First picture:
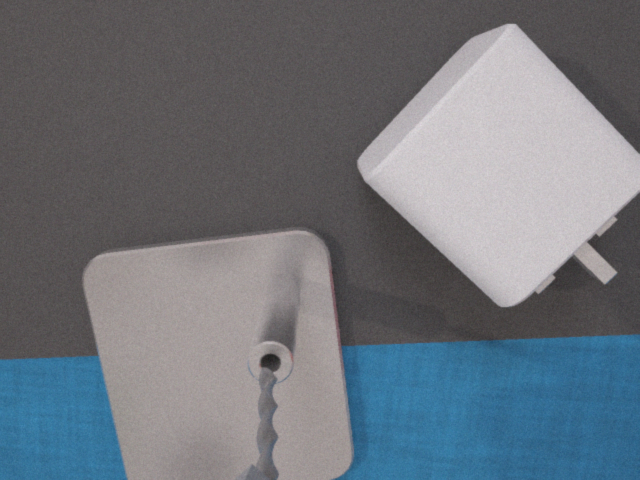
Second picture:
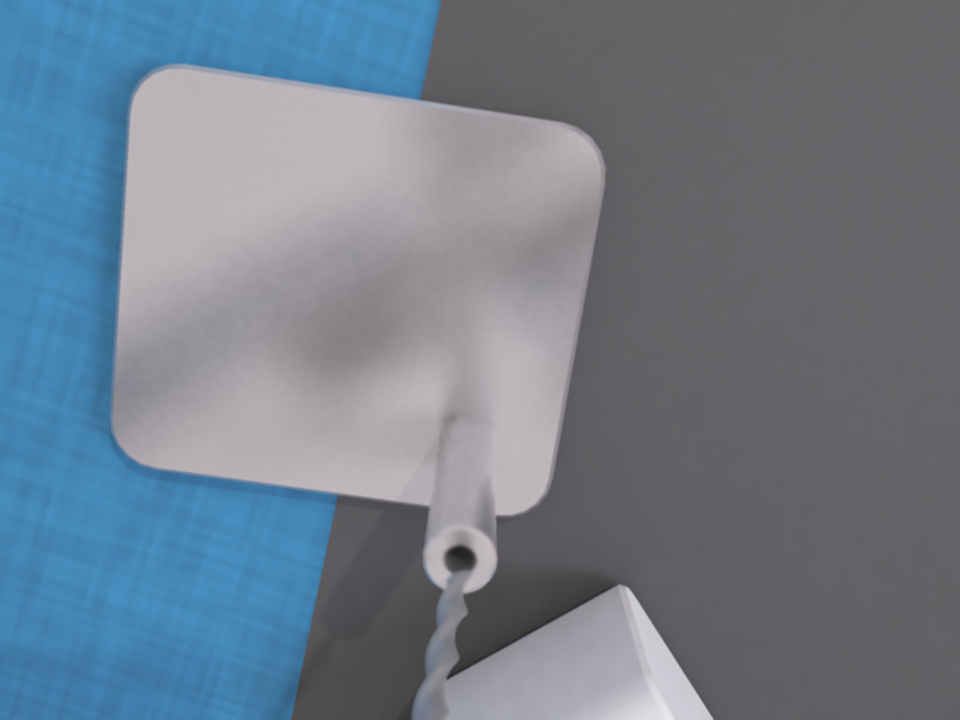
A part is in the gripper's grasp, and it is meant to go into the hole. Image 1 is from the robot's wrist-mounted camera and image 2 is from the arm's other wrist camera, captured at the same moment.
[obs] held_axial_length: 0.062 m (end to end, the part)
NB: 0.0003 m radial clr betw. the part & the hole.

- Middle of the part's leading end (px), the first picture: [268, 373]
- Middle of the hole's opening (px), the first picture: [270, 363]
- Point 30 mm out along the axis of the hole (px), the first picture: [254, 448]
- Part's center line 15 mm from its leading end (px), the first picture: [267, 417]
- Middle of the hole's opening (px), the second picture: [459, 561]
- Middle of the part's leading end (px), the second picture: [459, 577]
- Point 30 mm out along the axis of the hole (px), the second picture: [452, 698]
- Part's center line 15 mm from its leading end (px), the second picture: [444, 648]
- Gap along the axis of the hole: 5 mm
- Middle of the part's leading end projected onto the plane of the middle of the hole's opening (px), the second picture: [460, 561]
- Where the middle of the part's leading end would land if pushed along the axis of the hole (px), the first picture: [270, 363]
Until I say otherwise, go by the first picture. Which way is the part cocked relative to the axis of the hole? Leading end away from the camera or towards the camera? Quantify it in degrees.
3° towards
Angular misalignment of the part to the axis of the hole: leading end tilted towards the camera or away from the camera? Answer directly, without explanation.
Towards
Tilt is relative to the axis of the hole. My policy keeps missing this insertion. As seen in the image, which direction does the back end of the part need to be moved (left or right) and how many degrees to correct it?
Left, 5 degrees
